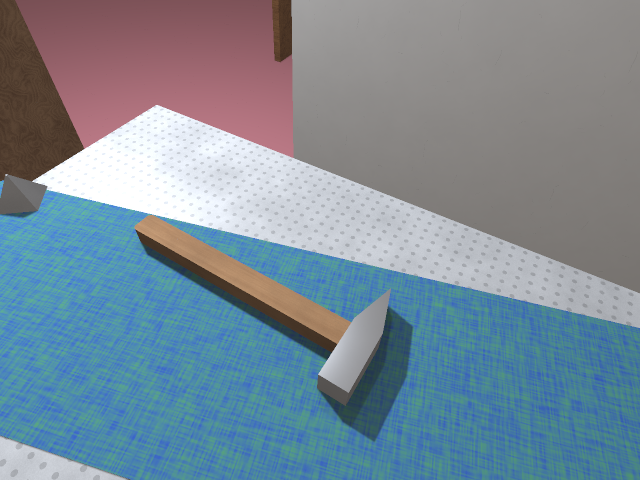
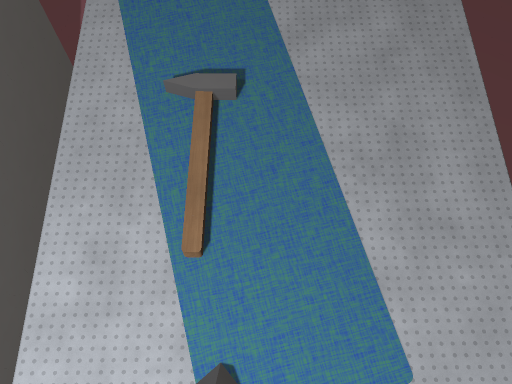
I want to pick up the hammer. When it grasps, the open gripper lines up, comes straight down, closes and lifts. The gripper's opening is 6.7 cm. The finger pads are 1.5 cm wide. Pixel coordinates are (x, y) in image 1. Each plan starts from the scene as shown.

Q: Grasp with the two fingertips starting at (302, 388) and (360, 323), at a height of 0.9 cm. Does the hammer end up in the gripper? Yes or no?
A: No

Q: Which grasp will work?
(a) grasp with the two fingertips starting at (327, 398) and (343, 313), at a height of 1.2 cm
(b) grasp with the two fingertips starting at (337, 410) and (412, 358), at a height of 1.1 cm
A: (a)

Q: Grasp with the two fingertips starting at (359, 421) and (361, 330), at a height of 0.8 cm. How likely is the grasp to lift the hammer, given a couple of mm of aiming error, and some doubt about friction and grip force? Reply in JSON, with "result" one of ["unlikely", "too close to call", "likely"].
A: {"result": "unlikely"}

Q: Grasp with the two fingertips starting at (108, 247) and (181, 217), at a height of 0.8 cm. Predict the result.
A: It swings in the fingers, since they grip too far from its center of mass.

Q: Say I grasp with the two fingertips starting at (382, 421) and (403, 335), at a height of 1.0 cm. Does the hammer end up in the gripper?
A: No

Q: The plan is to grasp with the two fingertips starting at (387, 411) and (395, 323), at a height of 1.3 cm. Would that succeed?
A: No

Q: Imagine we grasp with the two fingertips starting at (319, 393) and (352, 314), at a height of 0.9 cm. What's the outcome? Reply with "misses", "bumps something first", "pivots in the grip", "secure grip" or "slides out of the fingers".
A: secure grip
